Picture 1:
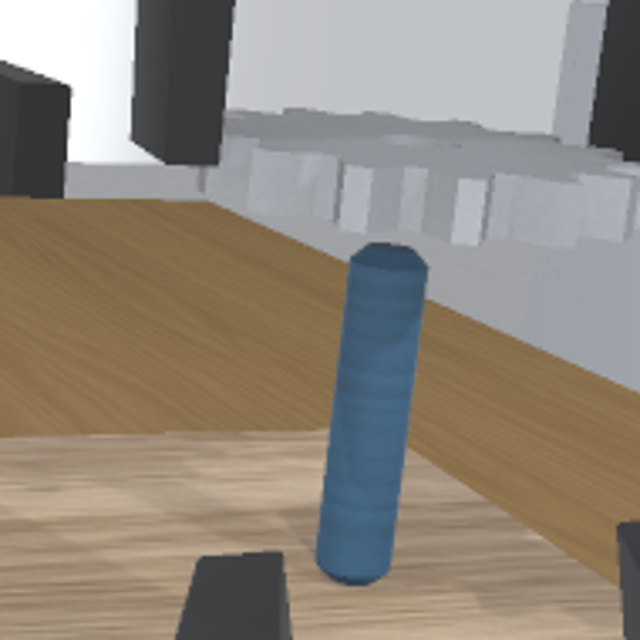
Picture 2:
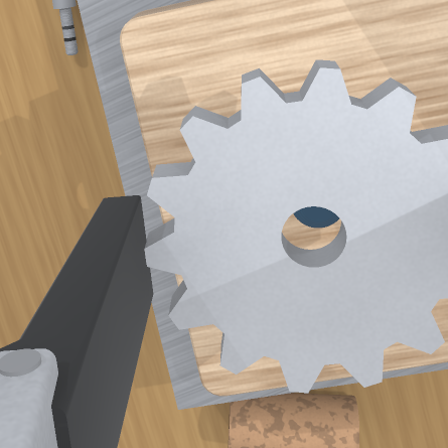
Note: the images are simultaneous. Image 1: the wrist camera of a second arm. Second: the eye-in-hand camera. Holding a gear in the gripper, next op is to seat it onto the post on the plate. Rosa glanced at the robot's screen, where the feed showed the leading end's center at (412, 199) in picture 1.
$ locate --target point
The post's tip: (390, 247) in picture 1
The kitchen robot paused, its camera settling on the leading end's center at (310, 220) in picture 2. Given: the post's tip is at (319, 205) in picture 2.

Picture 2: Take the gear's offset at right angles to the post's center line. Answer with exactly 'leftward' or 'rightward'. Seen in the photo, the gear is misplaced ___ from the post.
leftward
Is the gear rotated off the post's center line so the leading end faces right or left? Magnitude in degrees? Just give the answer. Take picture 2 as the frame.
0 degrees
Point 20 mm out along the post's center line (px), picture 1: (409, 95)
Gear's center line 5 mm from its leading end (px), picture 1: (416, 161)
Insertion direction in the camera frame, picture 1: [-0.09, 0.97, 0.23]
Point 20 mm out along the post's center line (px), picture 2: (330, 249)
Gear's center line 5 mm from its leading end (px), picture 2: (312, 231)
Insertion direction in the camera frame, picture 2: [0.09, -0.20, 0.98]
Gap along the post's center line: 6 mm
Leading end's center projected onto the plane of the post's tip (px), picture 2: (307, 207)
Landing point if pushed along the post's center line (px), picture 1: (406, 248)
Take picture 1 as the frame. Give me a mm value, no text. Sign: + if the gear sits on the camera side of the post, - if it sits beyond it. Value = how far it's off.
-1
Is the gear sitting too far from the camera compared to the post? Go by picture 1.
Yes
